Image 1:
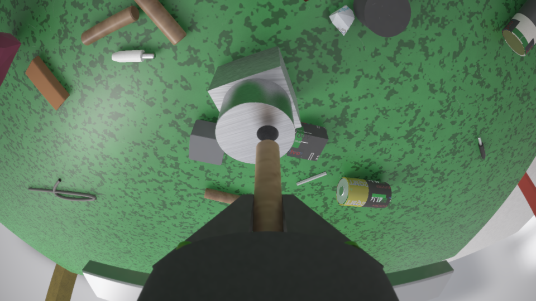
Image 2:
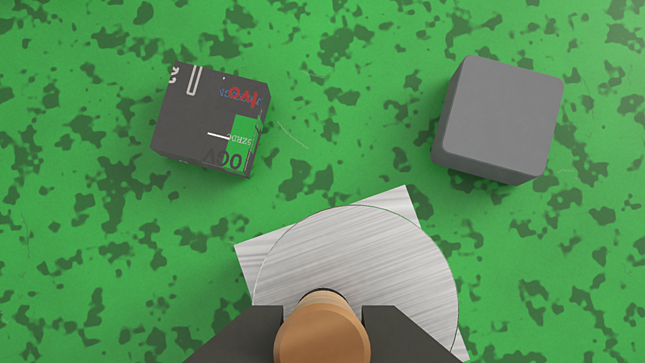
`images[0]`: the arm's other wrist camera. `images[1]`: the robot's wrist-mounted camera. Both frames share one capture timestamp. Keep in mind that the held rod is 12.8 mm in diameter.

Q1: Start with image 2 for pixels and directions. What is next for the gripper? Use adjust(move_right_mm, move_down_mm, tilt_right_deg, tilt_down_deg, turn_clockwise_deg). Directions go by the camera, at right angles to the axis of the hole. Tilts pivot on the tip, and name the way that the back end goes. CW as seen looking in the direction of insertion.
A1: adjust(0.0, -0.1, 0, 0, 0)
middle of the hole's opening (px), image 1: (267, 134)
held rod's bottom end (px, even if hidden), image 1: (267, 147)
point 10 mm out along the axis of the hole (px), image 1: (267, 145)
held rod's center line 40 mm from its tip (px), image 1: (268, 210)
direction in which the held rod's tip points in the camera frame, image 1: [0.00, -0.69, 0.72]
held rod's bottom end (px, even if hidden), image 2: (323, 320)
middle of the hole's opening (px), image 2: (323, 316)
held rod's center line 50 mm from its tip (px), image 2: (322, 348)
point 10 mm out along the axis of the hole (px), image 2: (323, 319)
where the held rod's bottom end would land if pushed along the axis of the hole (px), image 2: (323, 317)
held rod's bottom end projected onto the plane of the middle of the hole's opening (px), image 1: (267, 133)
